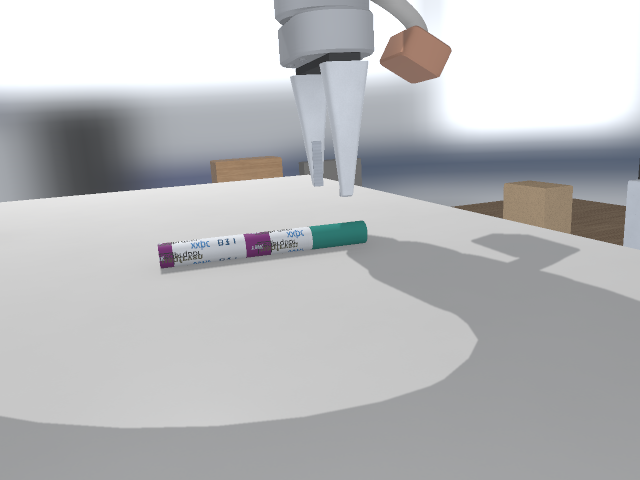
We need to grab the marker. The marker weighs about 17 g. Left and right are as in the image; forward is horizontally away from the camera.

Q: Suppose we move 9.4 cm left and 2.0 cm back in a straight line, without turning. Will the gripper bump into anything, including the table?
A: No
